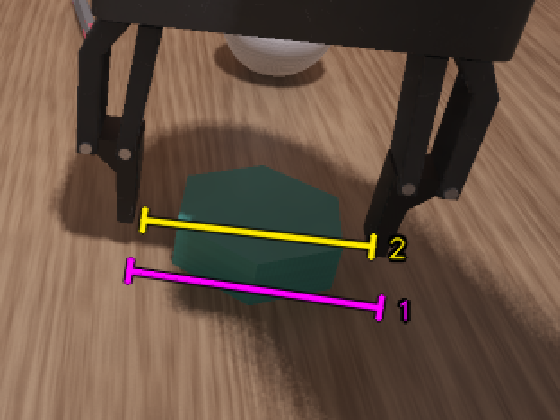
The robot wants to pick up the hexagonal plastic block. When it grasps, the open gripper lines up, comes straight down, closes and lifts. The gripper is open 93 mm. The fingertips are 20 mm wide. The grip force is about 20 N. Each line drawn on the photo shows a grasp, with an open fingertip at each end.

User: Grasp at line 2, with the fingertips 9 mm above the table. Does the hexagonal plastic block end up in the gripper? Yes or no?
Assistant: Yes
